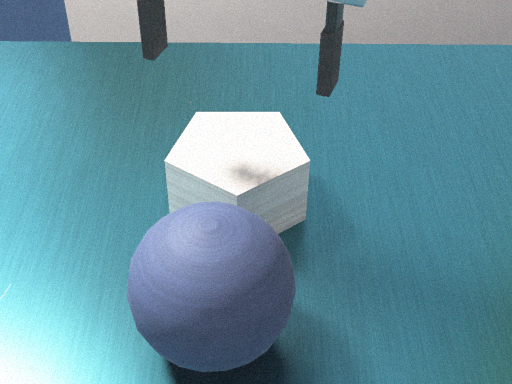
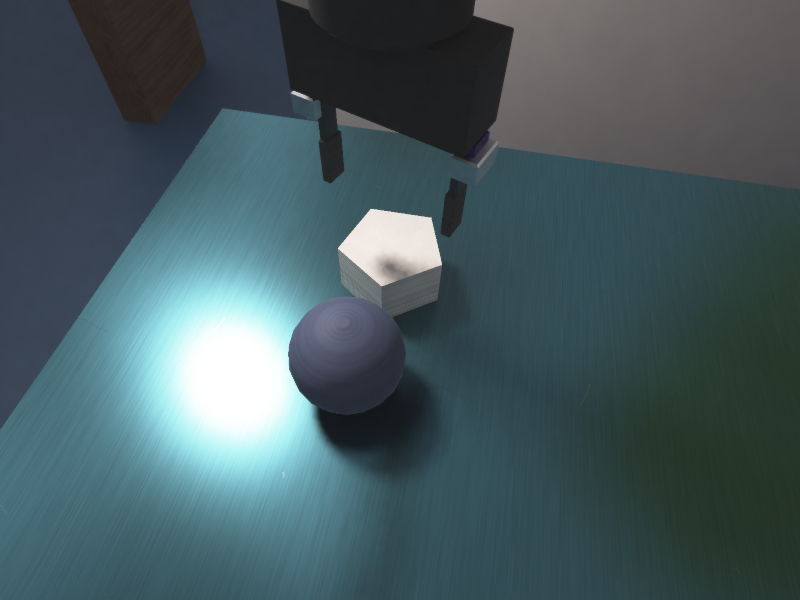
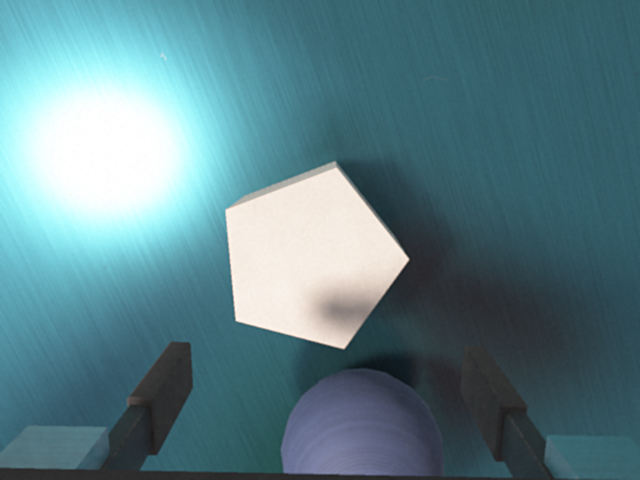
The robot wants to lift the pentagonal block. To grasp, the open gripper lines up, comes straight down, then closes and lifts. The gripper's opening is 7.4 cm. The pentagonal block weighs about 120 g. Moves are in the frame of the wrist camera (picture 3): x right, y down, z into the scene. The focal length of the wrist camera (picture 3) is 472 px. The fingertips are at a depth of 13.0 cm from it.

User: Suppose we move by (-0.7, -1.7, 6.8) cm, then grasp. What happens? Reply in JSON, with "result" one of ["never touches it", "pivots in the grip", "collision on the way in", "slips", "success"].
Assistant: {"result": "success"}
